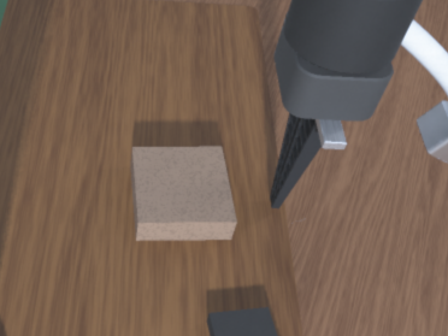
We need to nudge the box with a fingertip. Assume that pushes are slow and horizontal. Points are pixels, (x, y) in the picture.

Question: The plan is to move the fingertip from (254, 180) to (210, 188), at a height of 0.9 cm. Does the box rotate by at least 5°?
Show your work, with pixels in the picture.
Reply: In the picture, it goes mostly left.
The center of mass is at (180, 192).
The push's line passes through the center of mass.
Pushing left, through the center of mass, slides it with almost no turn.
Answer: No.
